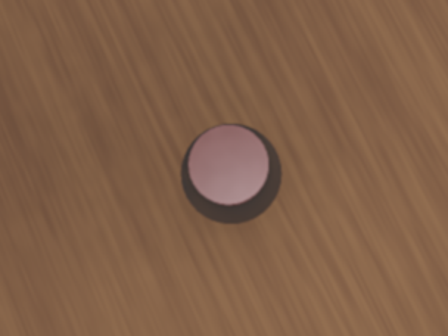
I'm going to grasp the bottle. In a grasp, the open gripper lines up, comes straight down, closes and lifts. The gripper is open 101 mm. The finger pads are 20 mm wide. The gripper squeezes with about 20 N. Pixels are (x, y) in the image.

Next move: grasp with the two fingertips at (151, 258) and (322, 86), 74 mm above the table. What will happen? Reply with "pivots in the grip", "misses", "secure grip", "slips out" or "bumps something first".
secure grip
